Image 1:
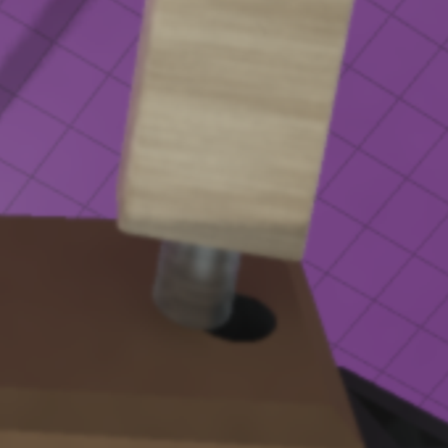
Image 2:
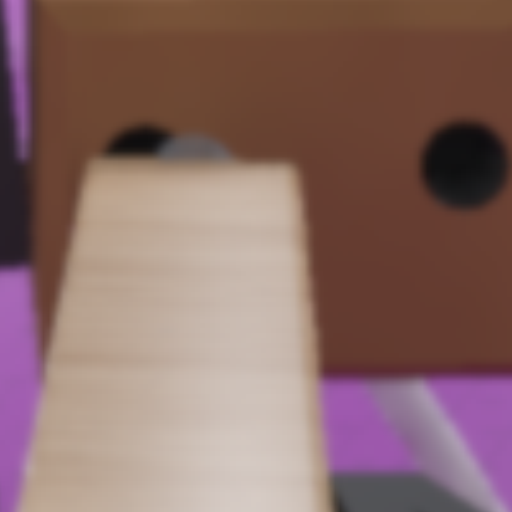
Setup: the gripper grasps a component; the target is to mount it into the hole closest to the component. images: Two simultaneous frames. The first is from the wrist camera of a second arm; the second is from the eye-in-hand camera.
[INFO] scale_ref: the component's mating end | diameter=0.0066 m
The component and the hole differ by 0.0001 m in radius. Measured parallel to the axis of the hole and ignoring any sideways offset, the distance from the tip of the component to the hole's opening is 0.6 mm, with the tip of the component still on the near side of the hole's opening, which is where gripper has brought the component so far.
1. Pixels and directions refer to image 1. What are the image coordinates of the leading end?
(190, 305)
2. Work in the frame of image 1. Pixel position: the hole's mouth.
(234, 316)
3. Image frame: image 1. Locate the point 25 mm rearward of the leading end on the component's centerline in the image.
(238, 36)
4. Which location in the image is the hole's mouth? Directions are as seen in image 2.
(145, 170)
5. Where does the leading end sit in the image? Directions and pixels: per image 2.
(194, 177)
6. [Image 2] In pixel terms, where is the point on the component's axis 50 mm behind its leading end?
(178, 496)
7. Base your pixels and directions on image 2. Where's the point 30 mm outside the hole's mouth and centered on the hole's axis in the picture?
(192, 342)
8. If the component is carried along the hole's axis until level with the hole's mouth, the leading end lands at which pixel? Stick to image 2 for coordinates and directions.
(193, 175)
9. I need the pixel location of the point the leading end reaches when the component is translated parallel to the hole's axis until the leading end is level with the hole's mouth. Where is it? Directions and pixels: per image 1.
(190, 311)
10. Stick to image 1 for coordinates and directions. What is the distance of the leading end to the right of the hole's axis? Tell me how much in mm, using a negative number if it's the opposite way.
-3.7
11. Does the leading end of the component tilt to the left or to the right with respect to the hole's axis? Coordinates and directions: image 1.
left
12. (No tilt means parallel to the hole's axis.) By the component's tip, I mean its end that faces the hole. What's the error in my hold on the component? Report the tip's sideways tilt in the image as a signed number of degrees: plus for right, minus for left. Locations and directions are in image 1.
-8°
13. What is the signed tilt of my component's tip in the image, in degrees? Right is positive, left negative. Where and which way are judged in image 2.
7°
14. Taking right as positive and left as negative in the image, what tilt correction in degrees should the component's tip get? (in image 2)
-7°
